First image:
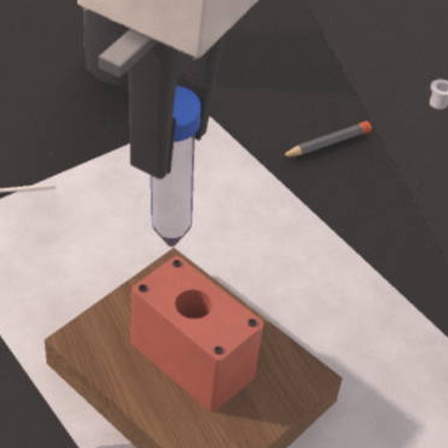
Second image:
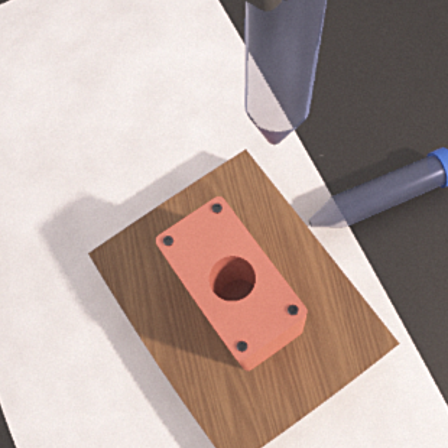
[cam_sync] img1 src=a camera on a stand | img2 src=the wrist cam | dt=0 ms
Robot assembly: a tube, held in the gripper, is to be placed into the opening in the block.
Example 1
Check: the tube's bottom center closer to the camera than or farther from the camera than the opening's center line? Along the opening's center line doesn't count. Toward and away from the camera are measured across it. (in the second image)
Farther
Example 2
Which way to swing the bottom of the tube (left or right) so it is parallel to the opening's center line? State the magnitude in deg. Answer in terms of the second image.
4° right
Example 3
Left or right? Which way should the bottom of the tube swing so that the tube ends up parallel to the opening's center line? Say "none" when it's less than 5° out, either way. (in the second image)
none
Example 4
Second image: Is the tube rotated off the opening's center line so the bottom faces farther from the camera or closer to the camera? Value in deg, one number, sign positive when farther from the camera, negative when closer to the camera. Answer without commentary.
-6
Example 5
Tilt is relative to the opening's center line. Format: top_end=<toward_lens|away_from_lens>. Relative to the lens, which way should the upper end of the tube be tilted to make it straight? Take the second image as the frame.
top_end=toward_lens
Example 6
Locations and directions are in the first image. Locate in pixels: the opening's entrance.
x=193, y=304
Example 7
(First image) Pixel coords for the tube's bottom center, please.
x=171, y=242
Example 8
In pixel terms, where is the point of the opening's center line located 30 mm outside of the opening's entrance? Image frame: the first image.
x=196, y=270
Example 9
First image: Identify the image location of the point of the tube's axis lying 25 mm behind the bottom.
x=171, y=212
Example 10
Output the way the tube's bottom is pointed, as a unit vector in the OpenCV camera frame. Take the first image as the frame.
[-0.01, 0.63, 0.78]
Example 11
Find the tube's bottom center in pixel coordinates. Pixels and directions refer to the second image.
x=274, y=138
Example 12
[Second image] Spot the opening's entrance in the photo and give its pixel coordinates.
x=232, y=278
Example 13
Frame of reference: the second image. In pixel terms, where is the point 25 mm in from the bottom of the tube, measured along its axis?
x=278, y=91
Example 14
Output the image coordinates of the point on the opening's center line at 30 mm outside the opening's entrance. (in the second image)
x=226, y=260
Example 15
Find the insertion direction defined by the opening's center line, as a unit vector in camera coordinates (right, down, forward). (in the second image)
[-0.03, 0.35, 0.94]
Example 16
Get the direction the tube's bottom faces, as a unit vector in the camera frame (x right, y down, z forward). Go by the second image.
[-0.08, 0.45, 0.89]
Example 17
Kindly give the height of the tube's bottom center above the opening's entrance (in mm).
84.7
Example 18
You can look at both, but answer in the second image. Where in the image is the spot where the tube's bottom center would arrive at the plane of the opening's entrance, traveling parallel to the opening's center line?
x=276, y=224
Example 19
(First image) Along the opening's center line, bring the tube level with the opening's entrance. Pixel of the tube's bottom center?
x=166, y=344
